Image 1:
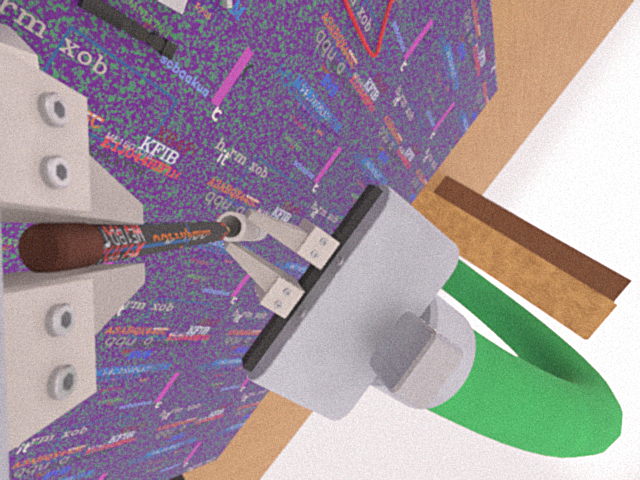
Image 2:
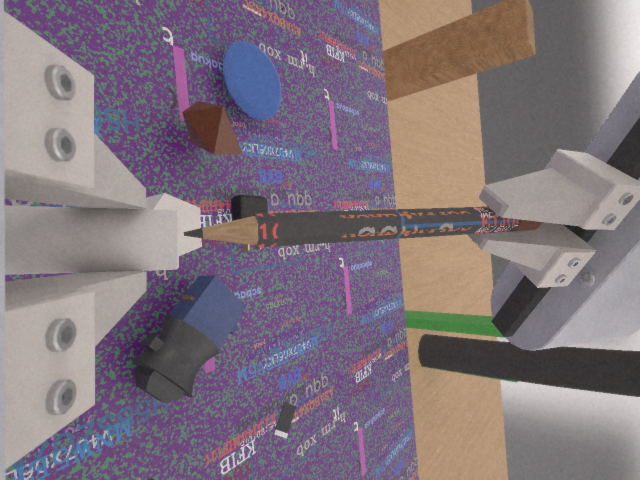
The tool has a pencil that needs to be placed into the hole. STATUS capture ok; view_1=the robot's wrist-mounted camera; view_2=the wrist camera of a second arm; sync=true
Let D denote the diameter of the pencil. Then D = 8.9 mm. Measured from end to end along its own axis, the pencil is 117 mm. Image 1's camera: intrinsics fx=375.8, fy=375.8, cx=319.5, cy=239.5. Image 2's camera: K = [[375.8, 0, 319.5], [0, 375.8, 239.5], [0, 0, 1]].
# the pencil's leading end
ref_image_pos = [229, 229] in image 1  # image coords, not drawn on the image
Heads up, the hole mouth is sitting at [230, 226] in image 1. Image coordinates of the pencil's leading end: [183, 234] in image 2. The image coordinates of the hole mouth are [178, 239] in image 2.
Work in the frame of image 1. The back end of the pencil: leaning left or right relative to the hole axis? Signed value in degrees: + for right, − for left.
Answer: -1
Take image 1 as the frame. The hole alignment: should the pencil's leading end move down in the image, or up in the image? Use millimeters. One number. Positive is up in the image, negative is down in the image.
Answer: 2
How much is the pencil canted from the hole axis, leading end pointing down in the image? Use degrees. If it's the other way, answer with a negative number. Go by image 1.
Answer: -3
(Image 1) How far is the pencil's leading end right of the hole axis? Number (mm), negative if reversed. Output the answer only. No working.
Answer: 0
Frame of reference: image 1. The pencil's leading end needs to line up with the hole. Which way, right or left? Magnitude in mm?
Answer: 0 mm
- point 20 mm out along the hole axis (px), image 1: [218, 225]
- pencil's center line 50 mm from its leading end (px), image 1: [190, 233]
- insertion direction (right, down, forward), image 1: [0.01, 0.00, 1.00]
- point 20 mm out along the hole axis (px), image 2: [259, 239]
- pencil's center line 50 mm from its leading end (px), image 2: [365, 225]
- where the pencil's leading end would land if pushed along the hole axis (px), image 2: [178, 234]
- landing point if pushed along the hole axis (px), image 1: [229, 229]
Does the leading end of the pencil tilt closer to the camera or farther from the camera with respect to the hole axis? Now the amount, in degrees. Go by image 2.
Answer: farther, 1 deg
